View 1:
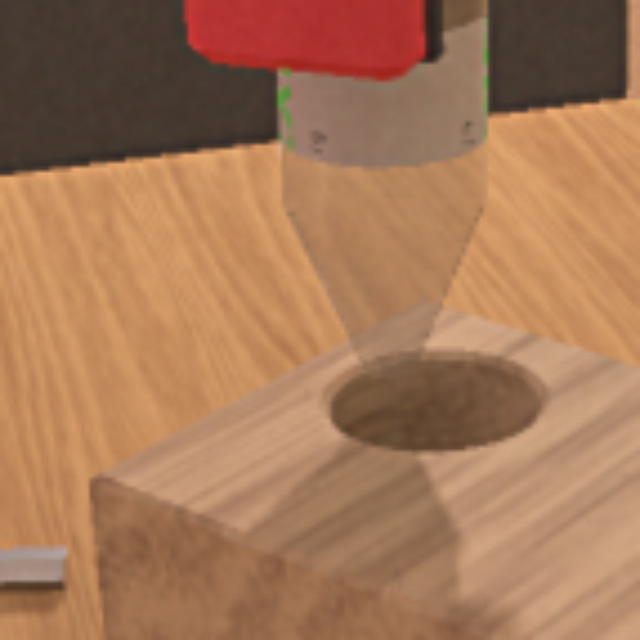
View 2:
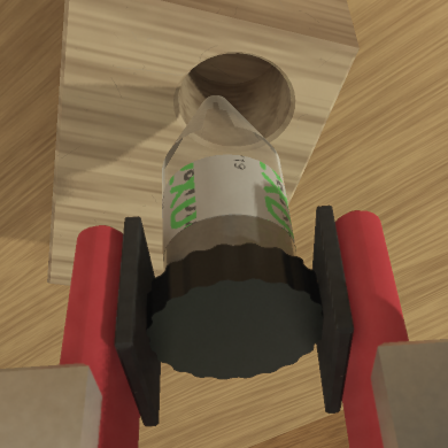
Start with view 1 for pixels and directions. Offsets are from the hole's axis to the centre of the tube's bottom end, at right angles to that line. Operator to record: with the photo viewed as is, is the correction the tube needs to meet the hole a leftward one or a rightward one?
Rightward
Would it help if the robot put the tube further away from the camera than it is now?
Yes
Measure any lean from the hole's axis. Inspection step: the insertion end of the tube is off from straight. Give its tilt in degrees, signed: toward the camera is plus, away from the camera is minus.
2°
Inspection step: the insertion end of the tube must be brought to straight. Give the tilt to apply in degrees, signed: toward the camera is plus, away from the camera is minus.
-2°
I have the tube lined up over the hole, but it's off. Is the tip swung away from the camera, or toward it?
Toward the camera.
